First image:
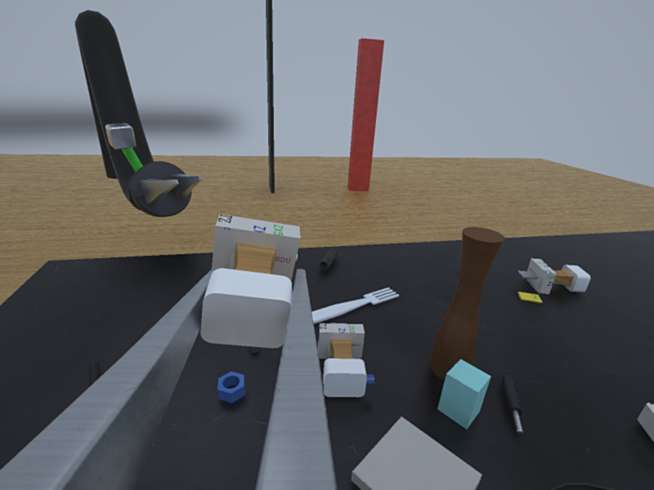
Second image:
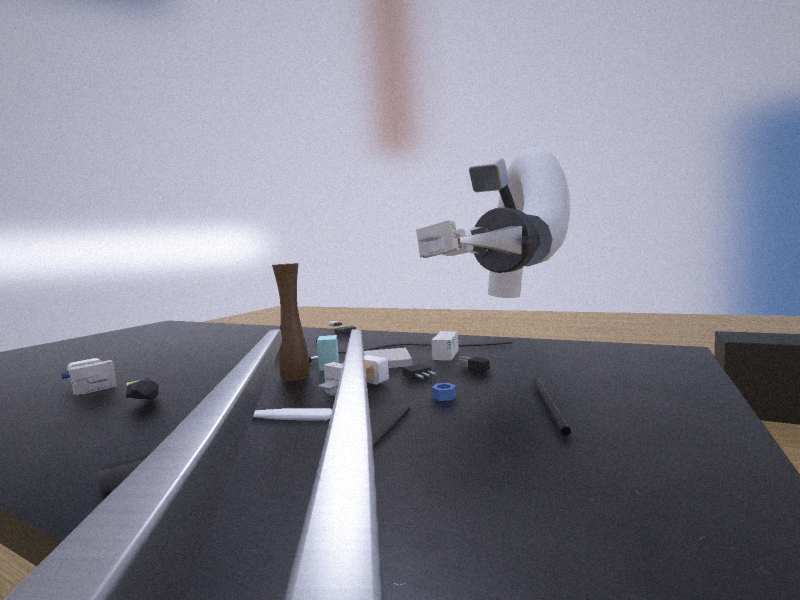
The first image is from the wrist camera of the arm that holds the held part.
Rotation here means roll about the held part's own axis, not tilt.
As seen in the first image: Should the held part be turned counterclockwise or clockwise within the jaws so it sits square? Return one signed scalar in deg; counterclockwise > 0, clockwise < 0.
13
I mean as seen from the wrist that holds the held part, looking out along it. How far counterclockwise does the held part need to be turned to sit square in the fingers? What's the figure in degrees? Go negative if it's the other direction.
13
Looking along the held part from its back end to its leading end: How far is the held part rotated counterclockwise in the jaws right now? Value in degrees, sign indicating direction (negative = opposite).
-13
